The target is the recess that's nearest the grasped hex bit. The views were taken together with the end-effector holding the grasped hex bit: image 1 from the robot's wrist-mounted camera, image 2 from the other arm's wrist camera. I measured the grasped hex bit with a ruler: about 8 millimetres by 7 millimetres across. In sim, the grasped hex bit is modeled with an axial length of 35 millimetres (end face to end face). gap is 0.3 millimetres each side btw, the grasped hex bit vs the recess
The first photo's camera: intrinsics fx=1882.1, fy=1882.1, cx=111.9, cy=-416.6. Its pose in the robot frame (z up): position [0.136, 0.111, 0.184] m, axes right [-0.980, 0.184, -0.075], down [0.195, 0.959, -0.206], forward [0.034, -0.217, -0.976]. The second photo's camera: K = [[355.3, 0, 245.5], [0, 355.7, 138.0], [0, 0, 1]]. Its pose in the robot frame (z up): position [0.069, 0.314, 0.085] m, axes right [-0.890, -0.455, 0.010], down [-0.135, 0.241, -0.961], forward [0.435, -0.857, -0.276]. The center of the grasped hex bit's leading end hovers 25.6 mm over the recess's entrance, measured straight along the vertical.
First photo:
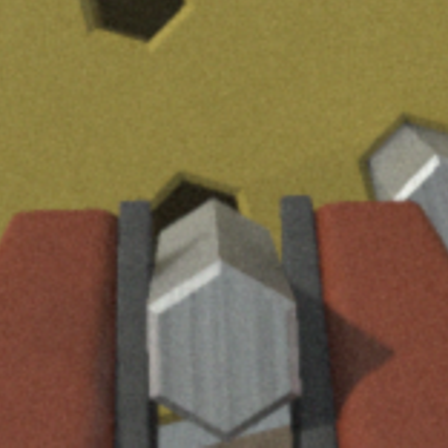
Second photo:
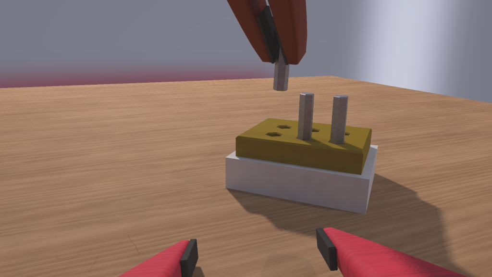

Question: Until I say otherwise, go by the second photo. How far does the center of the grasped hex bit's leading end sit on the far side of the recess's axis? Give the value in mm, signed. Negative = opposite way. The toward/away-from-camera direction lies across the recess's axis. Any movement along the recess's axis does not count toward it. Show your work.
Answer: Tip at (280, 90), recess at (274, 134)
Gap along the axis ≈ 25.6 mm
Pushed straight in, it lands at (278, 134)
Its miss has a component of 0.1 px to the far side
Scale that way ≈ 0.45 px/mm
Offset = 0.1 / 0.45 = 0.2 mm
=> 0.2
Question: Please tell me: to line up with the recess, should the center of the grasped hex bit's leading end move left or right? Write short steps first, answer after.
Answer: Tip at (280, 90), recess at (274, 134)
Gap along the axis ≈ 25.6 mm
Pushed straight in, it lands at (278, 134)
Its miss has a component of 4.5 px right
Scale that way ≈ 1.73 px/mm
Offset = 4.5 / 1.73 = 2.6 mm
=> left
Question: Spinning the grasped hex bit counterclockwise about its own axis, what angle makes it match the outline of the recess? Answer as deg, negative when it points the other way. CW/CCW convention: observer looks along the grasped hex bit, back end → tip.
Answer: 13
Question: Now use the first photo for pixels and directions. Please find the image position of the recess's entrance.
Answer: (196, 237)
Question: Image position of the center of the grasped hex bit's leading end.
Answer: (216, 263)
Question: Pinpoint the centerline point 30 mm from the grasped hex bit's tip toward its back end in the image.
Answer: (222, 336)
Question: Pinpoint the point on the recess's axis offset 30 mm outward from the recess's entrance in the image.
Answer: (181, 301)
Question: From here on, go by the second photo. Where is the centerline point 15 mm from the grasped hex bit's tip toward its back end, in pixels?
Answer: (282, 62)
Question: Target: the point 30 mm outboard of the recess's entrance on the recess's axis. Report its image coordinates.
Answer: (275, 82)
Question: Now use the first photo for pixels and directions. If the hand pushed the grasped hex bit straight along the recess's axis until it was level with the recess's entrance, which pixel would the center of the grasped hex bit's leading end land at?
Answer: (223, 215)
